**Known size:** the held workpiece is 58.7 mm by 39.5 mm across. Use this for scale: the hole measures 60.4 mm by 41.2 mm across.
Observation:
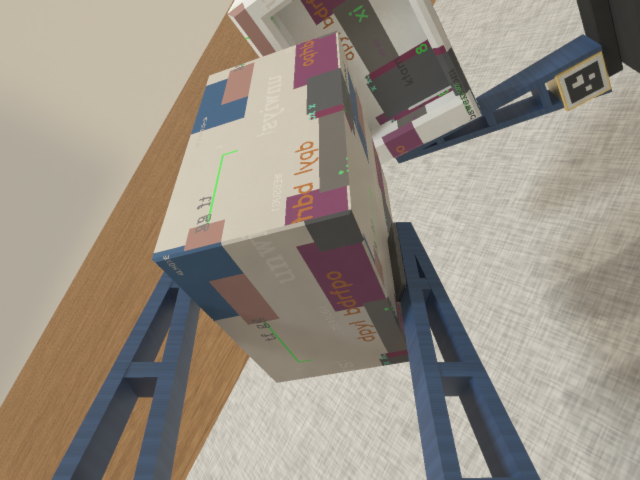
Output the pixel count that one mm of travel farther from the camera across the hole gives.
2.8

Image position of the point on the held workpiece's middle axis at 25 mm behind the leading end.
(306, 185)

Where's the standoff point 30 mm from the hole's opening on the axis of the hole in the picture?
(371, 103)

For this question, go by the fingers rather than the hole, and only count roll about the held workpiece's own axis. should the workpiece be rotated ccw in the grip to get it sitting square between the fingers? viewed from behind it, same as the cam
no

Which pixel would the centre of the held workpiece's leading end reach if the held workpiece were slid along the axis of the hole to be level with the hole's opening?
(312, 96)

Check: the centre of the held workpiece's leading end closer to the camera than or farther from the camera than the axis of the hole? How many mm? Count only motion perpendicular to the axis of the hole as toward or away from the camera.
13.2 mm farther

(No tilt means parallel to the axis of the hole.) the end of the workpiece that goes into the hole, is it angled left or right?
left

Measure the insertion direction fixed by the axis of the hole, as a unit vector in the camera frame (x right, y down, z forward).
[0.04, -0.69, 0.72]

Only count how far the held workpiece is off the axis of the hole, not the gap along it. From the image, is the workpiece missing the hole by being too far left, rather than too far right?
Yes

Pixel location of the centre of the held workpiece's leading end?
(307, 134)

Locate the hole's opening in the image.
(368, 62)

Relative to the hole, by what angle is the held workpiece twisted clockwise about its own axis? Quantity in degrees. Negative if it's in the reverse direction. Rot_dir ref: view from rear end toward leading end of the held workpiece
+14

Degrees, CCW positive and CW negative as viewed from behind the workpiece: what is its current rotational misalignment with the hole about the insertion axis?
-14°

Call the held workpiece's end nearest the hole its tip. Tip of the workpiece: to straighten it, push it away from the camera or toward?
Away

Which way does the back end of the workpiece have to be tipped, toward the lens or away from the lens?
Toward the lens

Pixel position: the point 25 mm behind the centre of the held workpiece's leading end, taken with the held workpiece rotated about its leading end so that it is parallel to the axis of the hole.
(302, 180)

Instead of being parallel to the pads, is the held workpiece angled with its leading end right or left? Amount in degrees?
1° right
